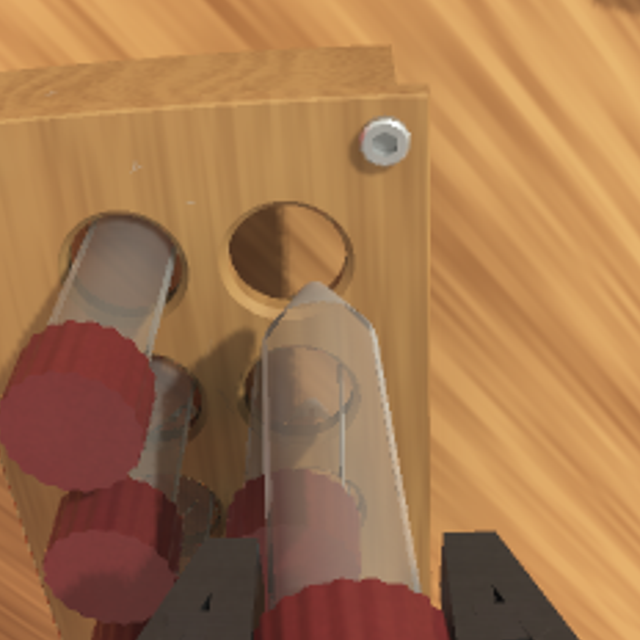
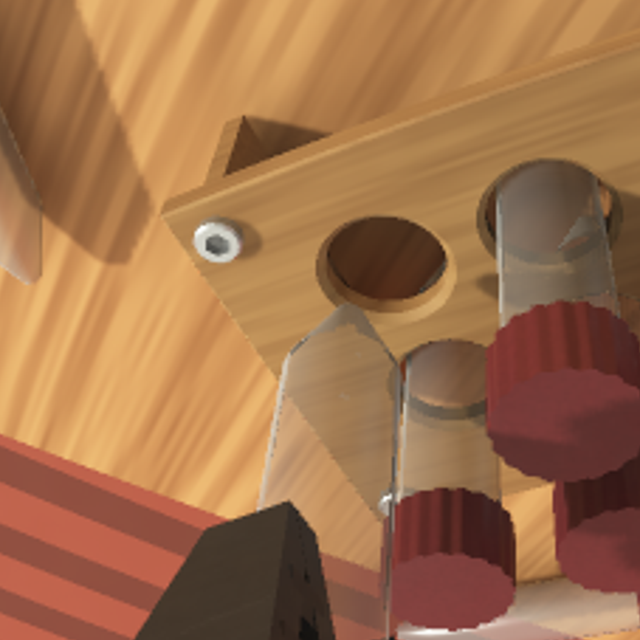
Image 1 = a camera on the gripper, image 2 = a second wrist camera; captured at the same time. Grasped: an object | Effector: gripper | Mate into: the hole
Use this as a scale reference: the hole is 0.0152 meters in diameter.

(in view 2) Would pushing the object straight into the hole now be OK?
Not yet. Tilt the object's tail end 4° away from the viewer, pivoting on its leading end. Move the object 3.7 mm to the right and 2.3 mm away from the viewer. Then slide it straight in.
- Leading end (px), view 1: (314, 292)
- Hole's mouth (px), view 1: (286, 262)
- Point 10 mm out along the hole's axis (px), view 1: (282, 303)
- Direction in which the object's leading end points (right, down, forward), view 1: [-0.13, -0.60, 0.79]
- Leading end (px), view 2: (349, 314)
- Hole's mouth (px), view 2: (385, 272)
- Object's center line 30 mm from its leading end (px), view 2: (326, 509)
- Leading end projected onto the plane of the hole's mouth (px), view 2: (356, 253)
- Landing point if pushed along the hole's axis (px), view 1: (316, 246)
